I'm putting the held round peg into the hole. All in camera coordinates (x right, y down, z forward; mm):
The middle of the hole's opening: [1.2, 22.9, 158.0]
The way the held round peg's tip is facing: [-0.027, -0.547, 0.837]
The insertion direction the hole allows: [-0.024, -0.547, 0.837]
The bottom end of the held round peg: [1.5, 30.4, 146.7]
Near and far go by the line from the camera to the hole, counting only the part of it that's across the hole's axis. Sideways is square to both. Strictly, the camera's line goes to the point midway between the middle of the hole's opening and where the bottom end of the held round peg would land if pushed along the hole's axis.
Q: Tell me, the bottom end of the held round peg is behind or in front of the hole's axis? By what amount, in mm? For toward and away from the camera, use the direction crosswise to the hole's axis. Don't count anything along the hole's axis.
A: 0 mm

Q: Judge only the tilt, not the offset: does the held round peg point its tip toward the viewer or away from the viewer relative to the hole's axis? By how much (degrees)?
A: 0°

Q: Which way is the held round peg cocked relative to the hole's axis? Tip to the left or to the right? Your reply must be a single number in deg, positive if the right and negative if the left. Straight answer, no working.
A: 0
